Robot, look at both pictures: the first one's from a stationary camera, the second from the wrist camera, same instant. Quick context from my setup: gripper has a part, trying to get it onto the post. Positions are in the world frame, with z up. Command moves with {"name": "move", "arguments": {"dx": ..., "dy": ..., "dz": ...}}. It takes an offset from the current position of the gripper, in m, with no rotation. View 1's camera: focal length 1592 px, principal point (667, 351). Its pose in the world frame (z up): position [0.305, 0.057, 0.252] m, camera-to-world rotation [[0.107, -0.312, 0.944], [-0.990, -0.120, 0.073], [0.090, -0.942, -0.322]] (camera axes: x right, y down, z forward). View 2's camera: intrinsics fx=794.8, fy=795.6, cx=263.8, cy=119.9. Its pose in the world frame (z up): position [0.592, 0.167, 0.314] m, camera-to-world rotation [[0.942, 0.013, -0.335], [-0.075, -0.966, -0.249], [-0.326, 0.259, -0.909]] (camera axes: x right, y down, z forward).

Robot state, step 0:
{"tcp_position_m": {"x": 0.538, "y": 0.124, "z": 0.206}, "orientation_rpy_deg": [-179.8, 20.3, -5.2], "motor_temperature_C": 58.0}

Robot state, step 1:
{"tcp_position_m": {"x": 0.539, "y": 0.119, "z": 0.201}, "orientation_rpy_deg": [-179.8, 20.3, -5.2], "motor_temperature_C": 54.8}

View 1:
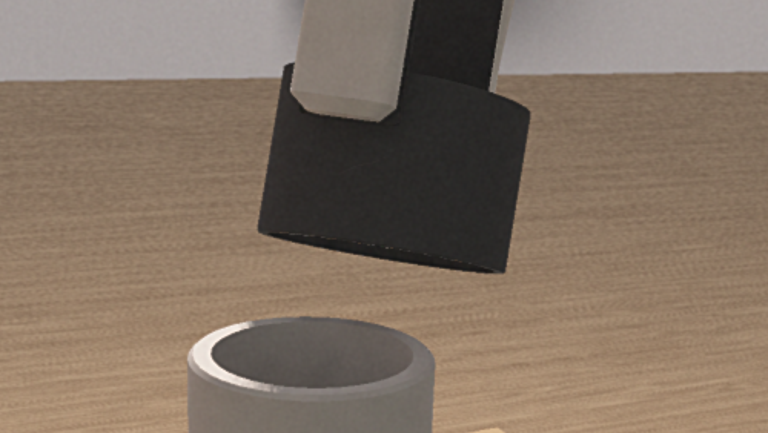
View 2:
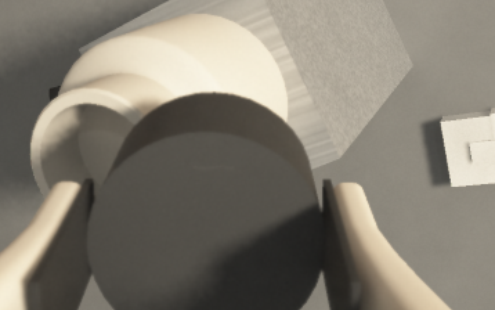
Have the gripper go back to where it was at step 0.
{"name": "move", "arguments": {"dx": -0.001, "dy": 0.005, "dz": 0.005}}
